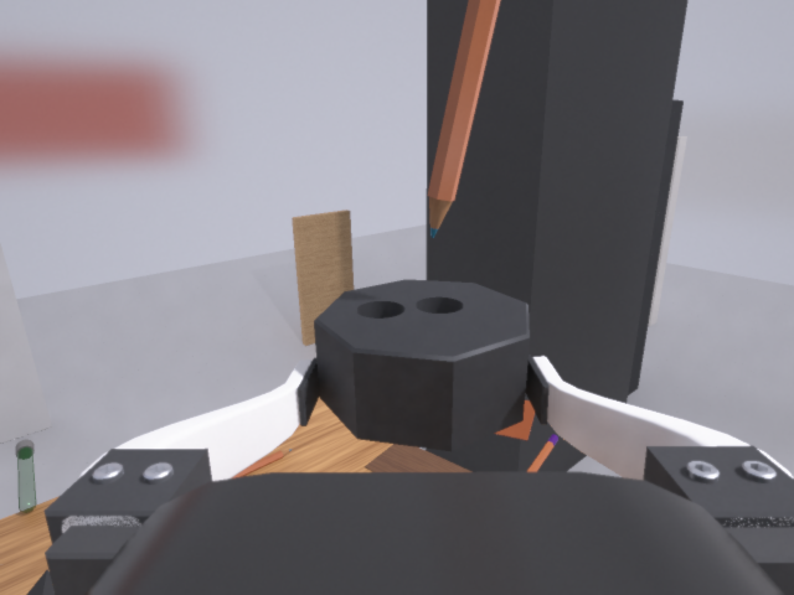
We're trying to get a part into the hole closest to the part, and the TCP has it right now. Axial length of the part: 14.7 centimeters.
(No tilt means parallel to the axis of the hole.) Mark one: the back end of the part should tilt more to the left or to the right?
left
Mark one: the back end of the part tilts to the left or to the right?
right
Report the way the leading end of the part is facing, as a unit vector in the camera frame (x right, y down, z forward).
[-0.19, 0.92, 0.34]
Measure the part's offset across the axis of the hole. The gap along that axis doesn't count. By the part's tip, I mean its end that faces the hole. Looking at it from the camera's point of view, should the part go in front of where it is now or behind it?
front
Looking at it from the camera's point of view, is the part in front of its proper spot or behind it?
behind
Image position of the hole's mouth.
(439, 305)
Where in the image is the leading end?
(432, 237)
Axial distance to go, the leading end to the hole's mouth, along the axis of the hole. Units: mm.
19.5 mm
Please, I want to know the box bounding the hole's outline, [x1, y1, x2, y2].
[415, 297, 463, 313]
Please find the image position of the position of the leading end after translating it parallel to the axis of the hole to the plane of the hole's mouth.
(431, 302)
